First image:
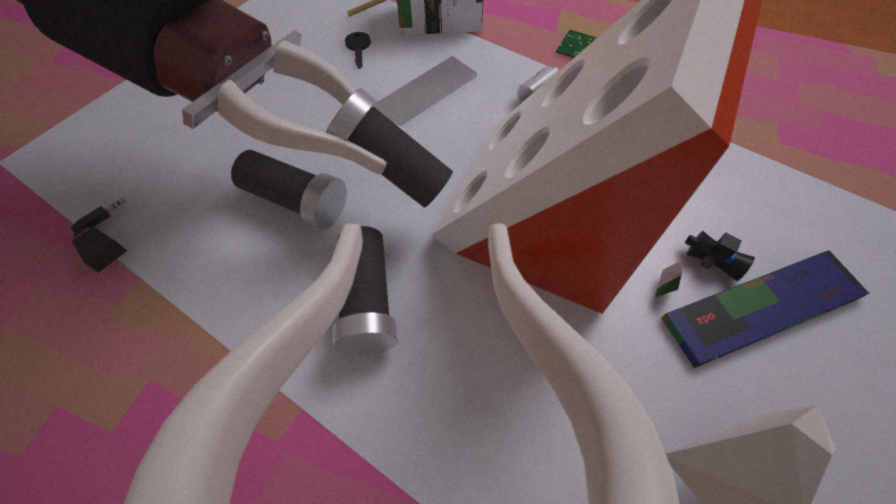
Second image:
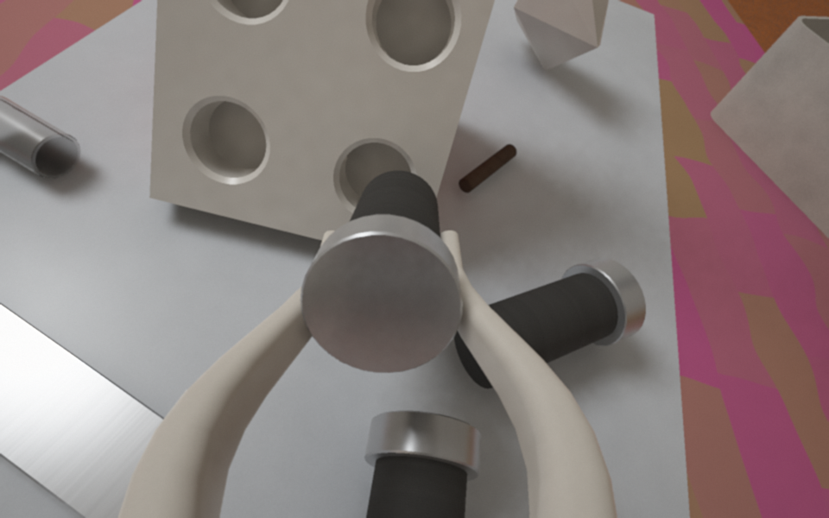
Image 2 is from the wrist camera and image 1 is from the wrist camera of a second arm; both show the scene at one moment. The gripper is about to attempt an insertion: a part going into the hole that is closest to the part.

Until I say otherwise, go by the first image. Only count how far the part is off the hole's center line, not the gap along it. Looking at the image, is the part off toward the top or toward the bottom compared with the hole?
It's off toward the bottom of the image.
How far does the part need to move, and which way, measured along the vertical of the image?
11 mm toward the top
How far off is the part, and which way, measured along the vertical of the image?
11 mm toward the bottom
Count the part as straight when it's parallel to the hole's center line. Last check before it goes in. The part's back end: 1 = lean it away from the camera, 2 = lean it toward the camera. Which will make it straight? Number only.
2
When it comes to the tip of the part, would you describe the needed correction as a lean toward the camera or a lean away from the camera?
Away
